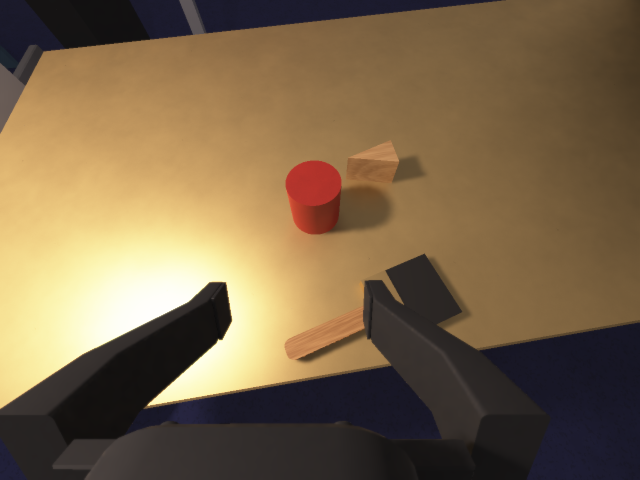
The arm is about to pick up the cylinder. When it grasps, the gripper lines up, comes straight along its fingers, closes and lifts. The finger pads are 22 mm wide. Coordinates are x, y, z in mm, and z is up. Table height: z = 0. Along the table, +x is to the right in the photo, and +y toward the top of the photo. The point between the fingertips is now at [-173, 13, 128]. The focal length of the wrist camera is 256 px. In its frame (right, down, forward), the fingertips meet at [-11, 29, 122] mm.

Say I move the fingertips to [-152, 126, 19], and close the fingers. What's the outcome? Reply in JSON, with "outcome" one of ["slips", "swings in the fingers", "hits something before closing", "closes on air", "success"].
{"outcome": "hits something before closing"}

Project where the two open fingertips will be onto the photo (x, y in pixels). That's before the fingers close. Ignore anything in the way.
[301, 215] and [362, 214]

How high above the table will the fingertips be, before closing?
19 mm
